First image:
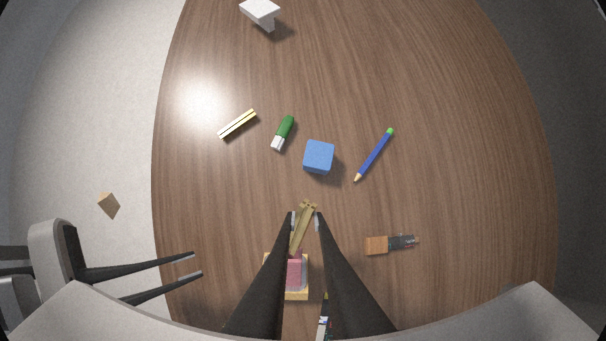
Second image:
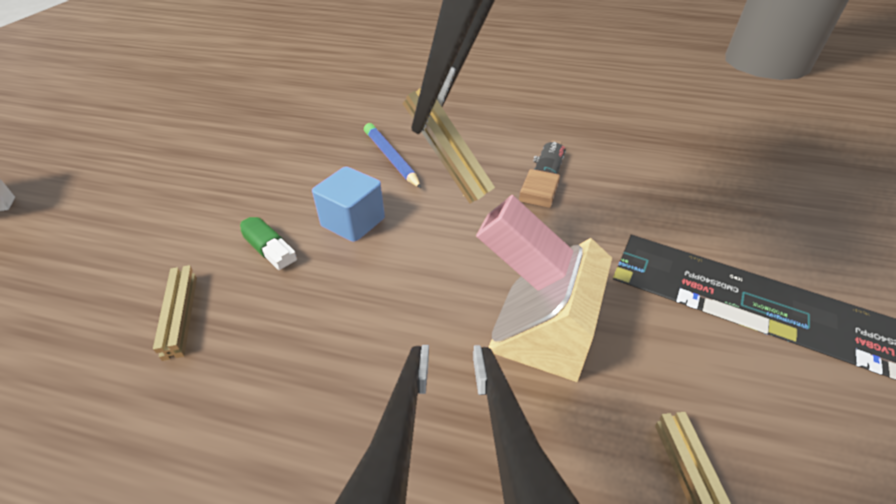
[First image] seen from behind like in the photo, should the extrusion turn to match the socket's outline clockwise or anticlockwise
anticlockwise

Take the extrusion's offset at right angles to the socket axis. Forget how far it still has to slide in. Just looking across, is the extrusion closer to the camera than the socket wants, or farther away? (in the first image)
closer

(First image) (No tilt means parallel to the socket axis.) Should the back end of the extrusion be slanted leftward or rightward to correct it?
It should be slanted leftward.

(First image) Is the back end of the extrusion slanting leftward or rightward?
It slants rightward.

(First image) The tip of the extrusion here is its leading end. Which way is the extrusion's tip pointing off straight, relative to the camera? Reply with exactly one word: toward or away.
away

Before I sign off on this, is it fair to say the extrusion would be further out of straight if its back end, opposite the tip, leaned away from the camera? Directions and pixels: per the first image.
No

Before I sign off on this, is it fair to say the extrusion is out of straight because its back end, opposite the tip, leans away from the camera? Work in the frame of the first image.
No

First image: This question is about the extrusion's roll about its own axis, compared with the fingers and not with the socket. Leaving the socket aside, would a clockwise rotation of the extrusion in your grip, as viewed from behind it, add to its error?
Yes

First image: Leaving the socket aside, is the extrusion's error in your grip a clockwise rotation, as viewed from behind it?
Yes
